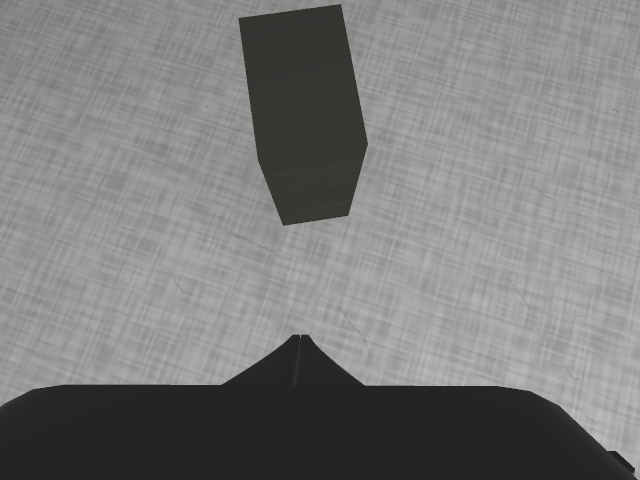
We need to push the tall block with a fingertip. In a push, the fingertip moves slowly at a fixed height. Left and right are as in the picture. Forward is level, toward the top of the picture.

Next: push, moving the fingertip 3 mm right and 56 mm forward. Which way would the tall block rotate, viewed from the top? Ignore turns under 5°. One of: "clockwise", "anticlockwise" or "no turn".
no turn

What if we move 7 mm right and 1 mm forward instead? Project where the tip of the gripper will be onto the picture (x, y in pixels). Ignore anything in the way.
(322, 355)

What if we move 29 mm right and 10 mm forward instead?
(385, 328)

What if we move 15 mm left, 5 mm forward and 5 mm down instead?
(258, 342)
